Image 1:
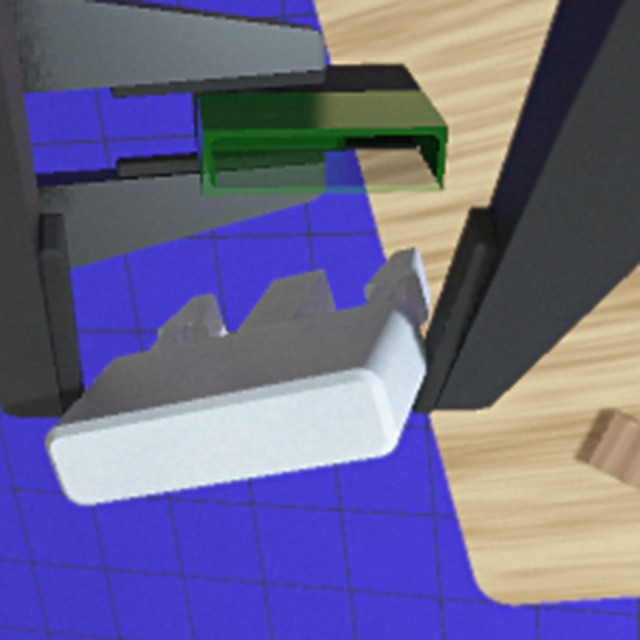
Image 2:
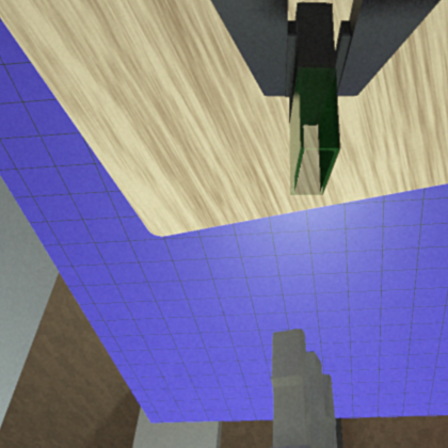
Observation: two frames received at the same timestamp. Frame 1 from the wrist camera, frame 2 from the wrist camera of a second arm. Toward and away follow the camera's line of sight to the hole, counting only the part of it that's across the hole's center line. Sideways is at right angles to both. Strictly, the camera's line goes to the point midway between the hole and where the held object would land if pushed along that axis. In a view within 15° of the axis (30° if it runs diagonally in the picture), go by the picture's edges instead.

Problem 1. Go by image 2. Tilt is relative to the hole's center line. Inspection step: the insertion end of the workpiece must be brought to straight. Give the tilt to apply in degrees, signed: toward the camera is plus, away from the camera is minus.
18°
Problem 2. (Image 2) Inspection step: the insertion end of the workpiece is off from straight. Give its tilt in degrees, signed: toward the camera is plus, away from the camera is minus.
-18°
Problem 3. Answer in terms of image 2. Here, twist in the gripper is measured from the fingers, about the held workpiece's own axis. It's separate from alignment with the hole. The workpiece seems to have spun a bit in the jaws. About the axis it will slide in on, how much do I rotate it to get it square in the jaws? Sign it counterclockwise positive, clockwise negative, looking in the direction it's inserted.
-18°
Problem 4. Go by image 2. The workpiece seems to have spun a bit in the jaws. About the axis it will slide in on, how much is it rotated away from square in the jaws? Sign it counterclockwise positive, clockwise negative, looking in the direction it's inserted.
18°
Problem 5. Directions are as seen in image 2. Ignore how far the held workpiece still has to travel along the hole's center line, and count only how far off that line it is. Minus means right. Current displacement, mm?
3.6 mm
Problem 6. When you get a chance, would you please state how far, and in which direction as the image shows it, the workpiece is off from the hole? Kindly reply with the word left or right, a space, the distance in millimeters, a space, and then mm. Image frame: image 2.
left 3.6 mm
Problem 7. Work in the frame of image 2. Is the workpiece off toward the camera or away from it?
toward
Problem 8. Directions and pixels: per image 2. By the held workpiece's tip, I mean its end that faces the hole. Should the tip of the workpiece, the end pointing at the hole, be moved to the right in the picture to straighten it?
Yes
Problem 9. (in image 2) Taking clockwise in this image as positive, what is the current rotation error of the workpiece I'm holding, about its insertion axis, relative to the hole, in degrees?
-18°
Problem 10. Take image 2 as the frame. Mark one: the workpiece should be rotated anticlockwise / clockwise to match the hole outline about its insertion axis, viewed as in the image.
clockwise
